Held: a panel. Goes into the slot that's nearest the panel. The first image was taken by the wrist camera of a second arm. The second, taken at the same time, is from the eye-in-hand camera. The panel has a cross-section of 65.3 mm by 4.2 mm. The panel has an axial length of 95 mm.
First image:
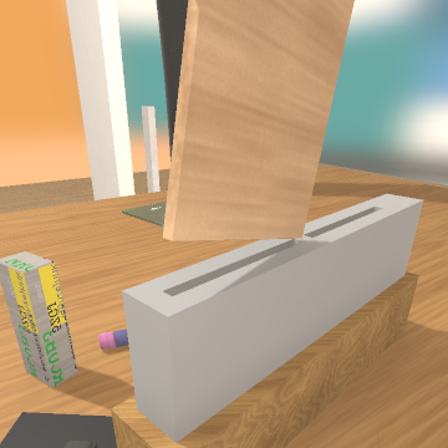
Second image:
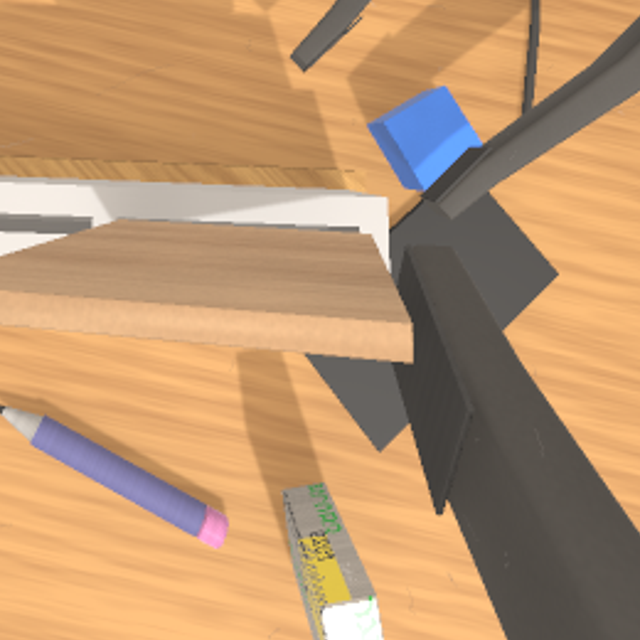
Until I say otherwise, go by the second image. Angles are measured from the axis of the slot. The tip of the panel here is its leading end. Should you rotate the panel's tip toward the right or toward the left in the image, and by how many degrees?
Toward the left, 12.8°
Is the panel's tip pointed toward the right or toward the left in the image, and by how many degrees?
Toward the right, 12.8°
